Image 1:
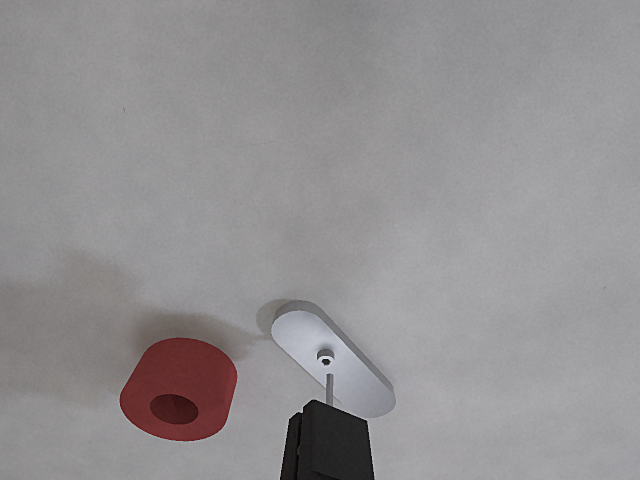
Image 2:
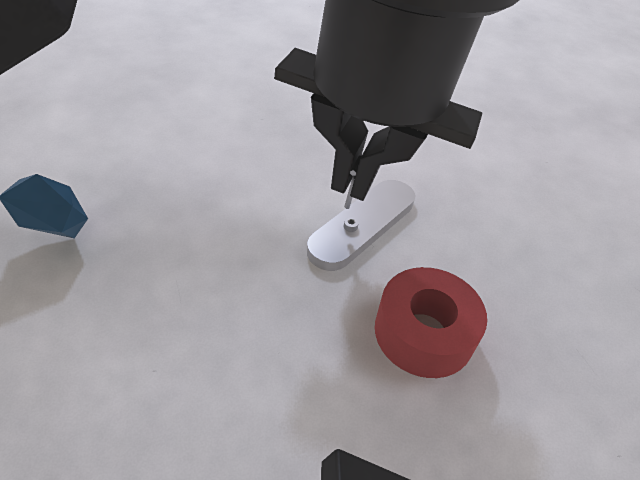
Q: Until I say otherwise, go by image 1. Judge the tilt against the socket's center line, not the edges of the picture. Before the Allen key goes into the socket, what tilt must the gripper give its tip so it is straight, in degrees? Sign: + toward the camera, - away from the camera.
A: -5°

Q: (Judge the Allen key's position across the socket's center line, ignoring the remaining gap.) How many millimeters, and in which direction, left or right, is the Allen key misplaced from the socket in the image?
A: 1.6 mm, right

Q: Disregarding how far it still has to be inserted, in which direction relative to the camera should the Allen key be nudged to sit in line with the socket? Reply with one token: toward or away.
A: away

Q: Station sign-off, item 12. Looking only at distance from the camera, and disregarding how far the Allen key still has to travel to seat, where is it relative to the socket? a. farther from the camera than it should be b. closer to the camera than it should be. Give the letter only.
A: b
